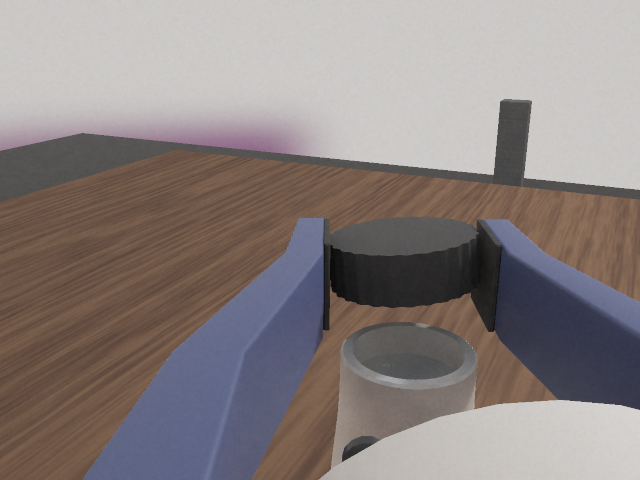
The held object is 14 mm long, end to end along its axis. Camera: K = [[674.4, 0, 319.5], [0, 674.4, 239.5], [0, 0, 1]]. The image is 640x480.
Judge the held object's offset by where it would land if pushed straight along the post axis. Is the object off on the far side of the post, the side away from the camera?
Yes
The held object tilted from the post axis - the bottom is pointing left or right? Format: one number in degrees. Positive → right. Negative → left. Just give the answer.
6
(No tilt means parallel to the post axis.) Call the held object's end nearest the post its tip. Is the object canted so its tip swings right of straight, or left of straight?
Right
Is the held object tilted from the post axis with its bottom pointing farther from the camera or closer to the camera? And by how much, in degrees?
3° closer
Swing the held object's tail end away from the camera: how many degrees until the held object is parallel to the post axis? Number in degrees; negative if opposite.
-3
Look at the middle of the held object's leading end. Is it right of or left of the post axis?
Left
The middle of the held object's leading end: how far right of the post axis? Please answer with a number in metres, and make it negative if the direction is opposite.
-0.0020
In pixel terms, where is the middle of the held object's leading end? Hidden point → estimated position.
(404,281)
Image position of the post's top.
(408,350)
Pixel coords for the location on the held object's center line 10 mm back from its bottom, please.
(402,246)
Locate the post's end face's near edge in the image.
(407,384)
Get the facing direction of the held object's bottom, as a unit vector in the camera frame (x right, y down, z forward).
[0.09, 0.96, 0.25]
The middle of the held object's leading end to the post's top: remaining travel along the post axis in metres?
0.0122 m
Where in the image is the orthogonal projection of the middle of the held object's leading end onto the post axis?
(410,307)
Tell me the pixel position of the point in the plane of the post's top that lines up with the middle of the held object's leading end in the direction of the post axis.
(402,321)
